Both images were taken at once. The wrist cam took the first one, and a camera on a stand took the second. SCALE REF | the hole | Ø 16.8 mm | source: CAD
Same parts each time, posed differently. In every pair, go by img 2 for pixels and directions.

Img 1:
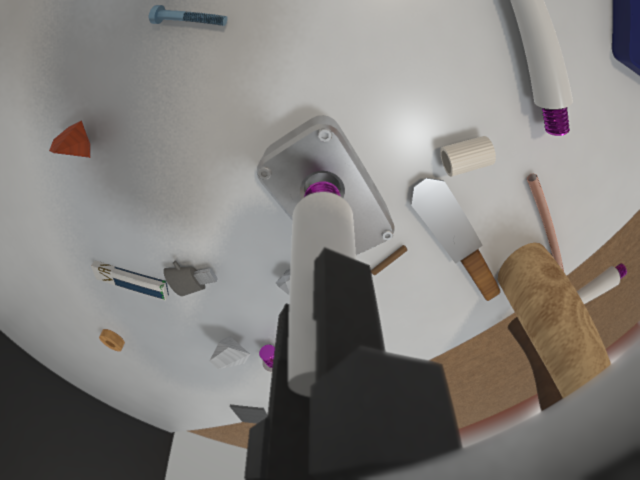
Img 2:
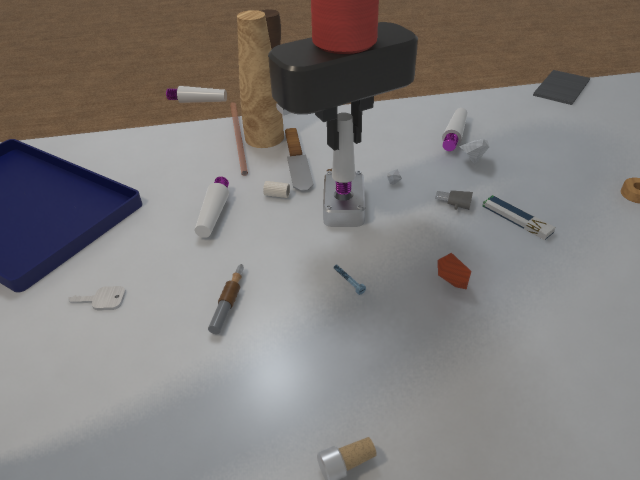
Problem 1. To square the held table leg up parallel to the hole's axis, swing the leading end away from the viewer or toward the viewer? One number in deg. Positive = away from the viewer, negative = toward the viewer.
0
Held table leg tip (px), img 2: x=343, y=190
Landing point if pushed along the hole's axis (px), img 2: x=343, y=194

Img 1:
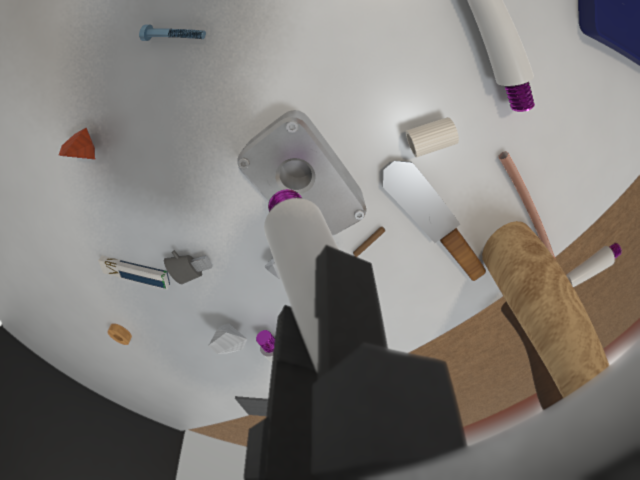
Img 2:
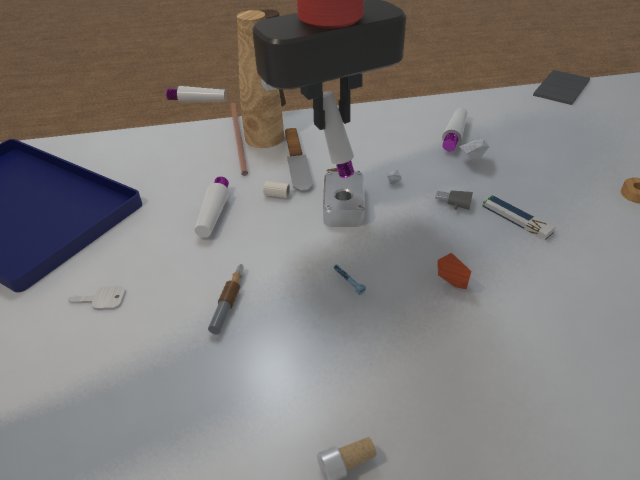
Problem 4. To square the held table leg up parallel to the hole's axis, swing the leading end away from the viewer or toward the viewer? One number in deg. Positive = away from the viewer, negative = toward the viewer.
8
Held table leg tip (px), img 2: x=346, y=174
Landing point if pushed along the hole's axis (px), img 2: x=346, y=194

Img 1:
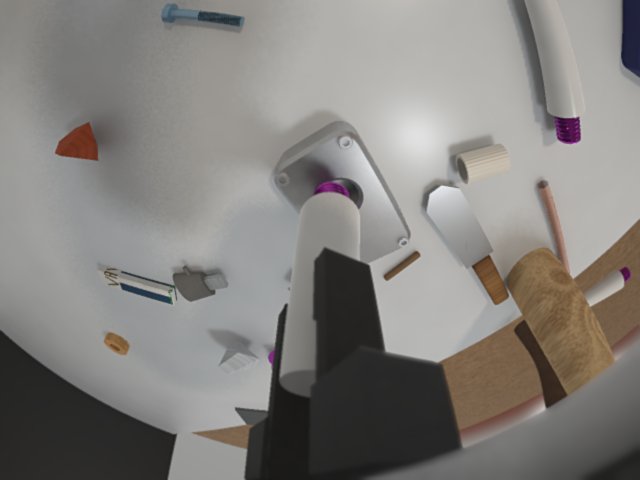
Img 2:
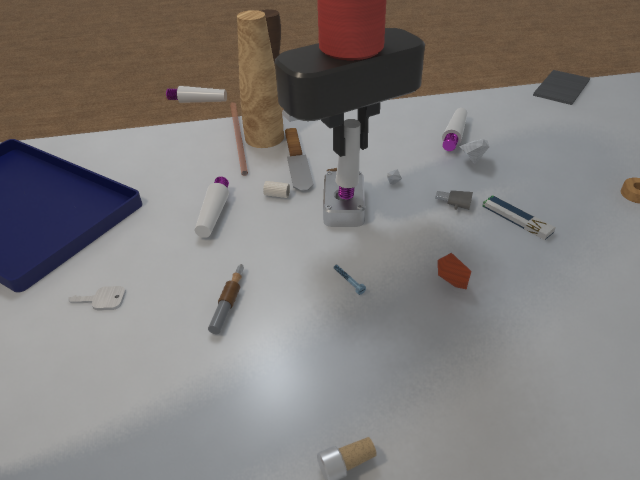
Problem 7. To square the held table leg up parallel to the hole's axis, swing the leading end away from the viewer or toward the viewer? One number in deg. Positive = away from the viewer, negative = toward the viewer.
-2
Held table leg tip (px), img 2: x=346, y=194
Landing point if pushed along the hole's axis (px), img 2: x=346, y=196

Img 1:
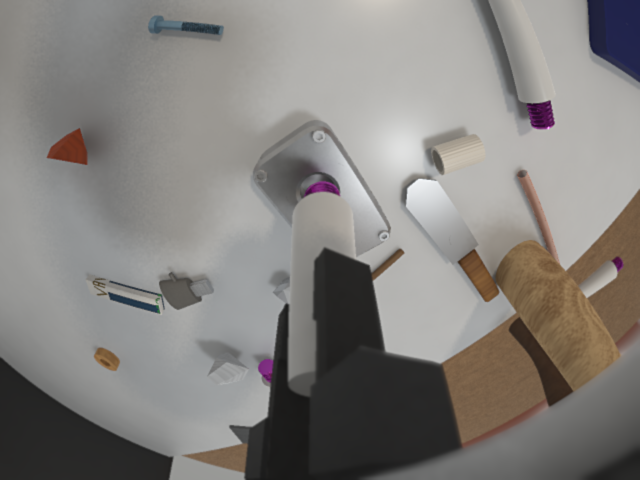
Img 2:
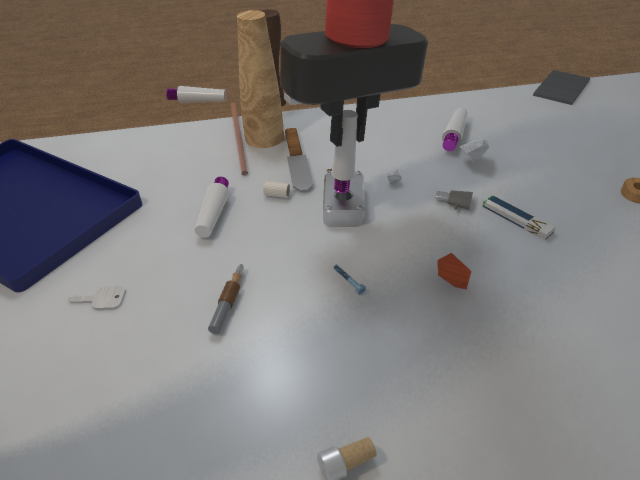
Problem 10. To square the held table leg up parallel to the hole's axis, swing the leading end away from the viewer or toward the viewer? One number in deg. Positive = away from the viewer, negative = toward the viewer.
3
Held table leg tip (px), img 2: x=341, y=189
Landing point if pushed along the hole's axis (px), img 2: x=341, y=194

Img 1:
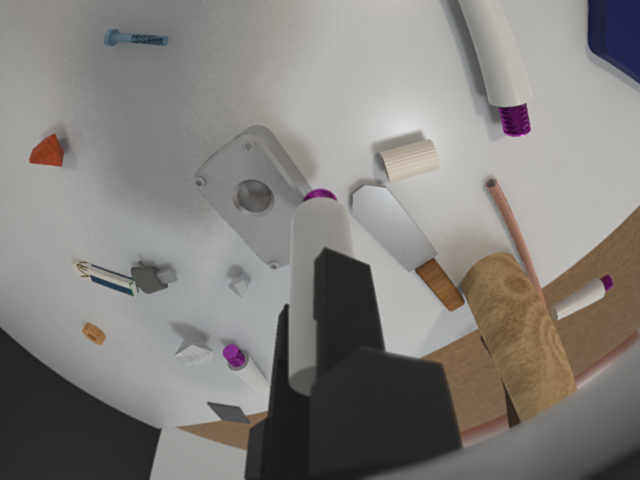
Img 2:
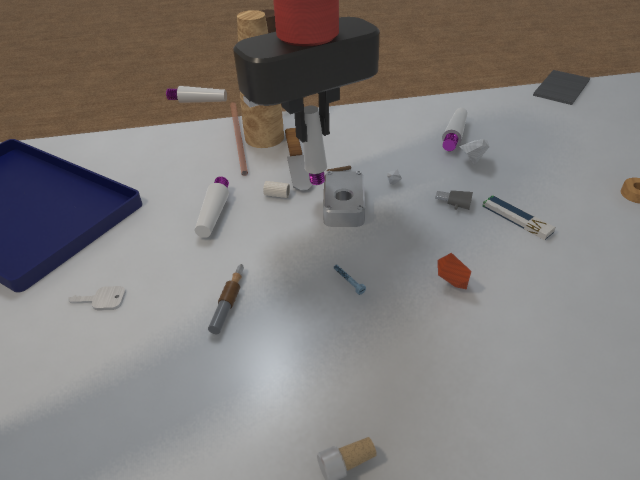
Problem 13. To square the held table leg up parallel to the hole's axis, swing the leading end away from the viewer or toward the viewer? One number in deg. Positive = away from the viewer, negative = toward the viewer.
-2
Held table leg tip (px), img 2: x=317, y=180
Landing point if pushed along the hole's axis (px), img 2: x=317, y=185
